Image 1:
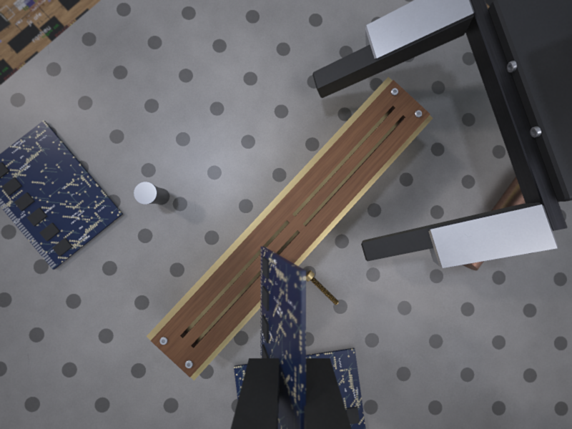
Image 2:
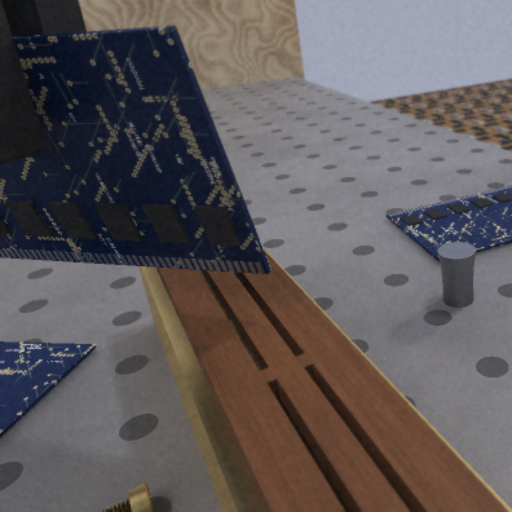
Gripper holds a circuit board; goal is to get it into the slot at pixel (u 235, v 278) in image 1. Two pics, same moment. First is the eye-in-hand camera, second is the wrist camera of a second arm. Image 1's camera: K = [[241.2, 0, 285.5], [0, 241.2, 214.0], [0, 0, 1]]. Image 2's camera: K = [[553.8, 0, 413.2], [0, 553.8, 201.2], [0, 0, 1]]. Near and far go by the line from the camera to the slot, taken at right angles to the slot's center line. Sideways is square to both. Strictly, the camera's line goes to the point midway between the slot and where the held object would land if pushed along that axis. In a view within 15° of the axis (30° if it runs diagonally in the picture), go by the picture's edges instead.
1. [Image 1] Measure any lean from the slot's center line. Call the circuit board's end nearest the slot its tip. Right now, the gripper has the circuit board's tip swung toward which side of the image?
Left
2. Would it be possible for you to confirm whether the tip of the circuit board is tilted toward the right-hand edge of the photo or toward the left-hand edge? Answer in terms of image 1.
It is tilted toward the left-hand edge.
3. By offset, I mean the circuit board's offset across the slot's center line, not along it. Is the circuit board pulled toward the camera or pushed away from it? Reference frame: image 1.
pushed
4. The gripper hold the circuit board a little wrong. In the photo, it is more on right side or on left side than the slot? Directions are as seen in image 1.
Right side
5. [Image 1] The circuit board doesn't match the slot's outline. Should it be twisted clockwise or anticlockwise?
clockwise
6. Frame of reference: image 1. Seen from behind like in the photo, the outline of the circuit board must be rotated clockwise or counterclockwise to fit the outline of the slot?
clockwise
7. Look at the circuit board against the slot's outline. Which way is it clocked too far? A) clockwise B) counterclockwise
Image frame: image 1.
B
